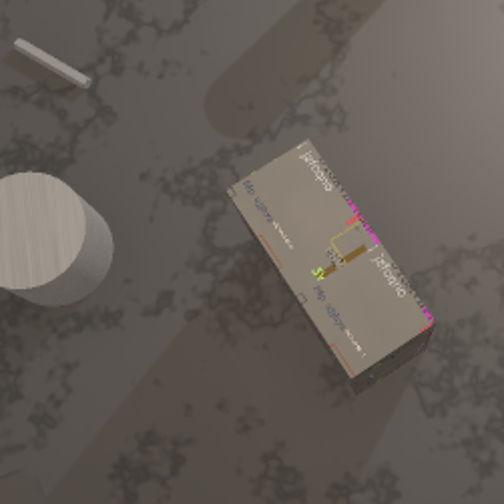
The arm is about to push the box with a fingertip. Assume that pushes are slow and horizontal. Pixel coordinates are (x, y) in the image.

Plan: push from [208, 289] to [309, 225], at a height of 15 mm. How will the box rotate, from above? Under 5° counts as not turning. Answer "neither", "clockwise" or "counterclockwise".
clockwise
